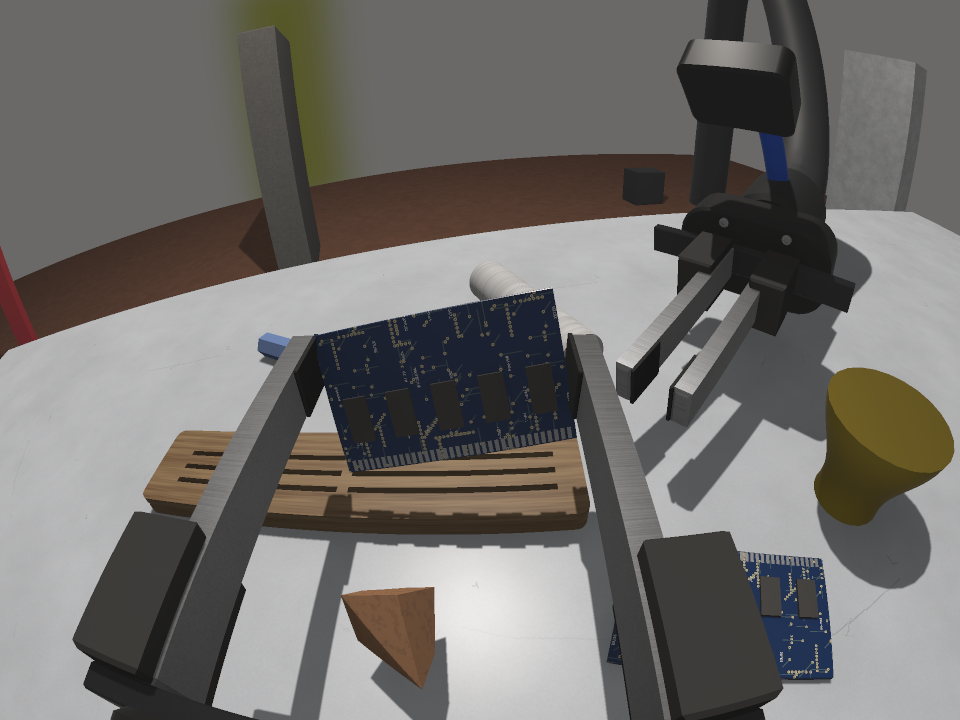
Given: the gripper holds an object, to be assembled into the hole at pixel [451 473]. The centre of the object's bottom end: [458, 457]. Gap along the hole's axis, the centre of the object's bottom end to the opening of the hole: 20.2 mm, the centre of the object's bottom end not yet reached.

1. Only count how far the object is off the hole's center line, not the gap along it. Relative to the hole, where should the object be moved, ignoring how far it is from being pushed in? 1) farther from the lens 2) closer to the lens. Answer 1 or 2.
1

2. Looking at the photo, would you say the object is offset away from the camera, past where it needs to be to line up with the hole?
No
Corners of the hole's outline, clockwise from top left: [354, 470], [553, 466], [554, 472], [352, 476]
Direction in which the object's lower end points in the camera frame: [0.19, 0.96, 0.19]
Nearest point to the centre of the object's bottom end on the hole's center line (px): [445, 432]
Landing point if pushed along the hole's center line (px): [464, 497]
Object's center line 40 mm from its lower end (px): [430, 329]

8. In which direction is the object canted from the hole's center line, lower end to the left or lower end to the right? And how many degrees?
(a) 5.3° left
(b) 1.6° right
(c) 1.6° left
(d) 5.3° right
d

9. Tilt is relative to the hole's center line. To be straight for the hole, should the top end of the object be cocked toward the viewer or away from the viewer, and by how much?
Toward the viewer, 24.2°

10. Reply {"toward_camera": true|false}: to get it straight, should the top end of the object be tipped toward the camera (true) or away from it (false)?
{"toward_camera": true}
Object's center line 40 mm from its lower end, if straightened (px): [445, 347]

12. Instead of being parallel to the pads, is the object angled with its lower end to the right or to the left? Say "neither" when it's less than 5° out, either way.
Right

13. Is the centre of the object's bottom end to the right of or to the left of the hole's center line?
Right

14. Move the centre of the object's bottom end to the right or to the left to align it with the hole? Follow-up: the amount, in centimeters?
Left, 0.32 cm
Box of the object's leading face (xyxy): [354, 437, 572, 472]
